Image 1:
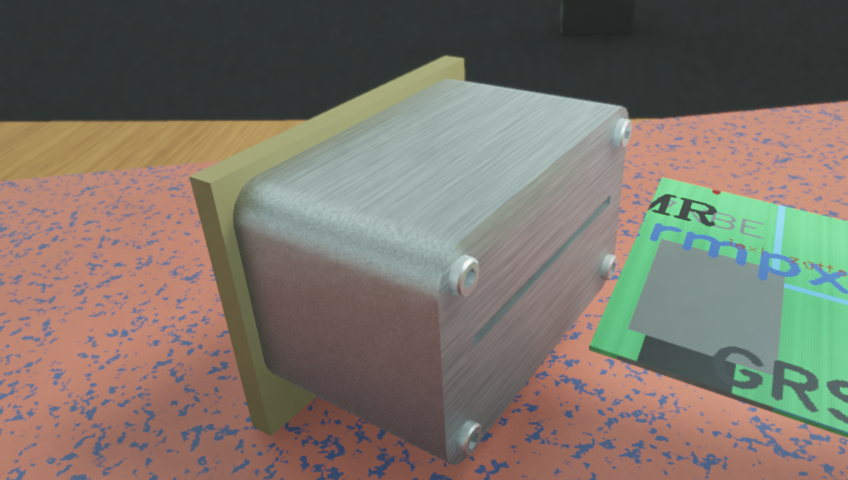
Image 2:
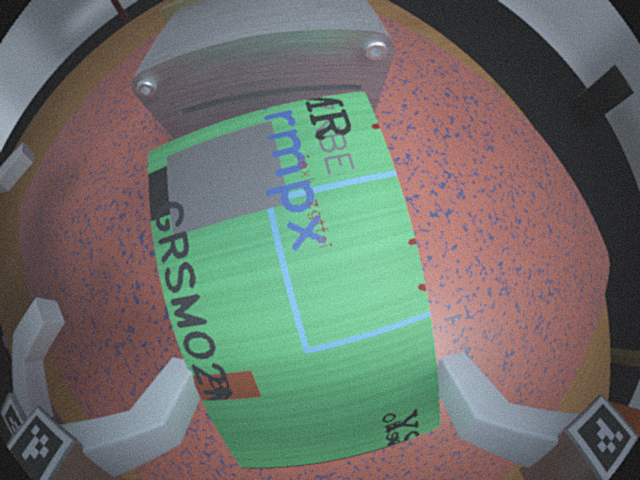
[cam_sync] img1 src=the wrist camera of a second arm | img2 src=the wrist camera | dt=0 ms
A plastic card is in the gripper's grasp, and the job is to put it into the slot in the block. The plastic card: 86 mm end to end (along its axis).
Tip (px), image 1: (631, 248)
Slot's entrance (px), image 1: (552, 260)
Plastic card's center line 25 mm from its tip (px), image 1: (796, 294)
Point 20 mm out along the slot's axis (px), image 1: (660, 292)
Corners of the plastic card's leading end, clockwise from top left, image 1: (660, 180), (659, 184), (590, 343), (591, 338)
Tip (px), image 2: (248, 113)
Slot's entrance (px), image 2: (264, 93)
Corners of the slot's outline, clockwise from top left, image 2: (178, 110), (361, 84), (360, 89), (181, 114)
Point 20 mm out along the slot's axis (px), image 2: (263, 149)
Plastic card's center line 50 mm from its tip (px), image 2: (301, 344)
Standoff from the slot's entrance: 14.8 mm
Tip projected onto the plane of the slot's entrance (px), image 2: (252, 74)
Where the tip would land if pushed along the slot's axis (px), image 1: (549, 225)
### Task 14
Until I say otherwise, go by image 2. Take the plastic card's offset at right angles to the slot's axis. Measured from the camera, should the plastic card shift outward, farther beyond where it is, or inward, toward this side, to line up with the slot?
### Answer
Outward
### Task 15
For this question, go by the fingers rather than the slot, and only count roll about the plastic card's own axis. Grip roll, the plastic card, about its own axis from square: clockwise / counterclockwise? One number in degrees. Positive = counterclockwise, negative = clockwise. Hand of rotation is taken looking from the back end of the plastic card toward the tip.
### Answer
-1
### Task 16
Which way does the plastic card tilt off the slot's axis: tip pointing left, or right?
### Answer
Left
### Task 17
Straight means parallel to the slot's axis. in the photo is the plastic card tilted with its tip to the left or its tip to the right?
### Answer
left
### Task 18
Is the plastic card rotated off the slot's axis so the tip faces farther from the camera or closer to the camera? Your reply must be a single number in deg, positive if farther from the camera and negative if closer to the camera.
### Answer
-4
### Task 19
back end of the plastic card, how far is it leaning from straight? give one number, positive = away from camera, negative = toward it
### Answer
+4°
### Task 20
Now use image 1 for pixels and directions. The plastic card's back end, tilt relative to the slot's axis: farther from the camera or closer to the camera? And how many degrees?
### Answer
Farther, 11 degrees
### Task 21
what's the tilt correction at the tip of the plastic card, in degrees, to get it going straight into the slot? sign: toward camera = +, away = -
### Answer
-11°
